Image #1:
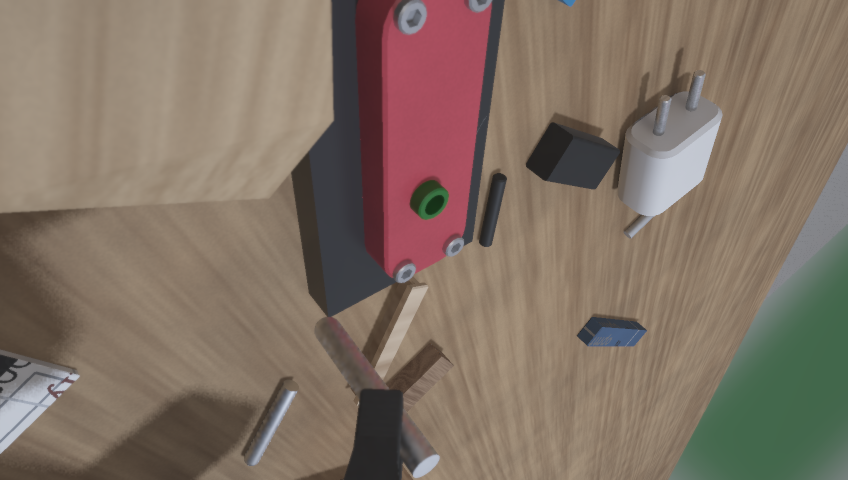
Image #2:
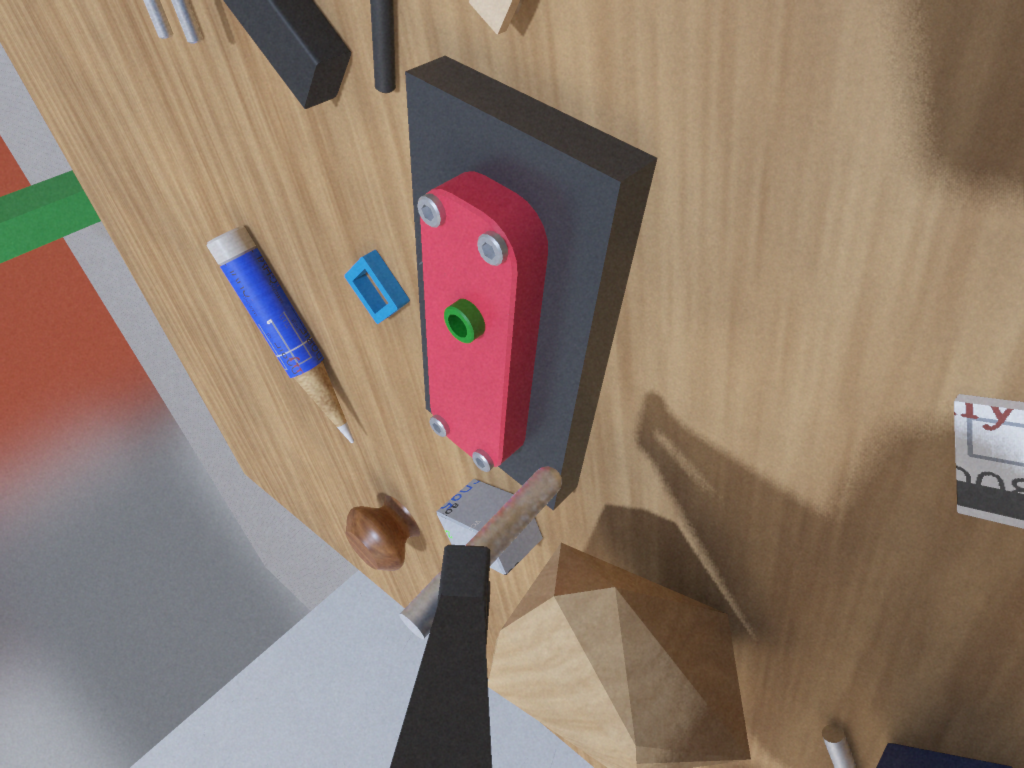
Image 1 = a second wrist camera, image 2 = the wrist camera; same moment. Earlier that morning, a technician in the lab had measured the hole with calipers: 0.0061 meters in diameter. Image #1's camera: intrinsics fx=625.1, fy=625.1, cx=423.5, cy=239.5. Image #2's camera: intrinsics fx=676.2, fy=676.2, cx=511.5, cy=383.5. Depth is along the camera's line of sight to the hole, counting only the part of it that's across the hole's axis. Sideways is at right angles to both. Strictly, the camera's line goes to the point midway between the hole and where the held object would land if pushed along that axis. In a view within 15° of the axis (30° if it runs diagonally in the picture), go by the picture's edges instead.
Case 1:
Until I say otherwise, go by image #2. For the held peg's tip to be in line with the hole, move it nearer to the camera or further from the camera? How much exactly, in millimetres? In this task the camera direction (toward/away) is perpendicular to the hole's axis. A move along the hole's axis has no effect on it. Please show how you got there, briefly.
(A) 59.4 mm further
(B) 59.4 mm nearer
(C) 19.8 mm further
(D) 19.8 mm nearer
Image #2: tip at [555, 472], hole at [457, 326]
Image #1: tip at [321, 321], hole at [434, 205]
Let g be the gap along the axis, d the offset away from image #2's camera, and s the offset downward in image #2
s ≈ 36.3 mm
In image #2 it looks 0.5 mm out along the axis: 0.86 g + 0.5 d - 0.07 s = 0.5
In image #1 it looks 34.0 mm across the axis (down is positive): -0.89 d + 0.45 s = 34.0
Solving: g = 15.1 mm, d = -19.8 mm
So: C

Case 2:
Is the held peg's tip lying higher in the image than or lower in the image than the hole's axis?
Lower

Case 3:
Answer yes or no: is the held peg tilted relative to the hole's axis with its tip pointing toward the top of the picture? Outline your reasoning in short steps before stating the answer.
Tip at [555, 472]
30 mm back along its center line: [447, 588]
If it were straight, that would be at [442, 580]
The difference has a component of 9.9 px toward the bottom of the picture
At about 5.96 px/mm, that's 9.9 / 5.96 = 1.7 mm
Its back end leans asin(1.7 / 30) = 3° that way, so its tip points toward the top of the picture
So: Yes
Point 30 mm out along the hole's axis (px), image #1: [515, 279]
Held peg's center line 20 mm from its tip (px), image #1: [371, 389]
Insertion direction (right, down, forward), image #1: [-0.60, -0.59, 0.54]
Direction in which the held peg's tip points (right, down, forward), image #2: [0.64, -0.59, 0.50]
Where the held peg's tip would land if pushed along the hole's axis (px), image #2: [602, 427]
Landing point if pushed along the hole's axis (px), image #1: [287, 277]

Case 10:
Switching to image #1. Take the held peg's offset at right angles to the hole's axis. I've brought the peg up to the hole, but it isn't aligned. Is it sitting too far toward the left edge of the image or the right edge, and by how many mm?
The left edge, 37.0 mm

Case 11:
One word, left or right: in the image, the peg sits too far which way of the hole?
left
